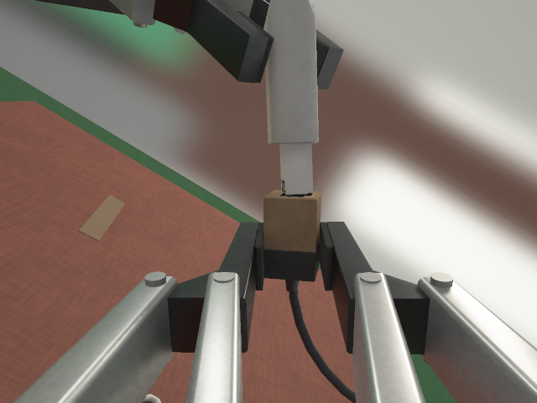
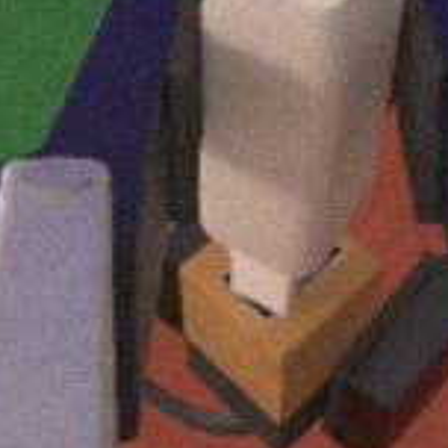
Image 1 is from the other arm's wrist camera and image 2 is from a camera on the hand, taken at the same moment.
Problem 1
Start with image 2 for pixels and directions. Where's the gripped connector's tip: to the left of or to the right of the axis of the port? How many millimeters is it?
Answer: 0.0 mm
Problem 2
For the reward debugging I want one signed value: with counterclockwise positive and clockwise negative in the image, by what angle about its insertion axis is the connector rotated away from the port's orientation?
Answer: 16°
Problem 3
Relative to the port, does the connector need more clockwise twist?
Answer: Yes.
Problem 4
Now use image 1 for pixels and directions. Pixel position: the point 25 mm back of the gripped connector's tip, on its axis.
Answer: (291, 110)
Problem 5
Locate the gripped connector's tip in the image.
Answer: (294, 192)
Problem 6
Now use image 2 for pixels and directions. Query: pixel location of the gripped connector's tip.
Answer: (282, 261)
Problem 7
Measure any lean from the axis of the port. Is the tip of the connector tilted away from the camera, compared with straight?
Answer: Yes
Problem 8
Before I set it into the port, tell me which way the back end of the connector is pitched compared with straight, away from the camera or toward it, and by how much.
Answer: Toward the camera by 2°
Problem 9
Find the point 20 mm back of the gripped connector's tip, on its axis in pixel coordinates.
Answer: (291, 167)
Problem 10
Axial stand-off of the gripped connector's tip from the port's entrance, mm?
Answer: 0.4 mm
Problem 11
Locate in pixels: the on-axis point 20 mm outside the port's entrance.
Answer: (283, 163)
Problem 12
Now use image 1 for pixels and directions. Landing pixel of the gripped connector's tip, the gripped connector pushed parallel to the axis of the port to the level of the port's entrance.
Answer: (294, 193)
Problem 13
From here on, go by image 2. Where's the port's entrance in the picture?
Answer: (282, 264)
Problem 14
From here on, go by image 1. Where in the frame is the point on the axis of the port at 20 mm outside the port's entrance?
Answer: (295, 128)
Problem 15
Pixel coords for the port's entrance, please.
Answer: (294, 193)
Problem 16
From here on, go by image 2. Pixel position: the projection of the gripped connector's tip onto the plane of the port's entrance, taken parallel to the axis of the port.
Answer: (282, 263)
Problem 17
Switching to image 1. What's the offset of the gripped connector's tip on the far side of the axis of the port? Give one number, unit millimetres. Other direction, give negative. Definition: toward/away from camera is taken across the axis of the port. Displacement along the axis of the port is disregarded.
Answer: -0.1
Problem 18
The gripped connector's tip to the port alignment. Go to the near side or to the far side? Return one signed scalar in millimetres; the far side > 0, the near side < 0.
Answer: 0.1
